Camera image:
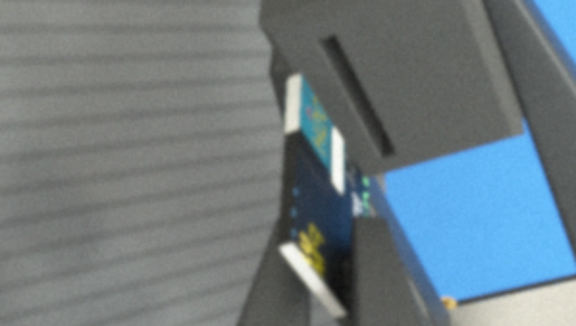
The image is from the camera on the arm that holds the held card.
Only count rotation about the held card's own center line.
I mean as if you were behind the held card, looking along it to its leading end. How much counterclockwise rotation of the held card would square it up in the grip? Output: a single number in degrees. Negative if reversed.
-25.6
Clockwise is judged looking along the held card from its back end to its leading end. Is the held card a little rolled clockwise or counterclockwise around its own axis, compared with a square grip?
Counterclockwise
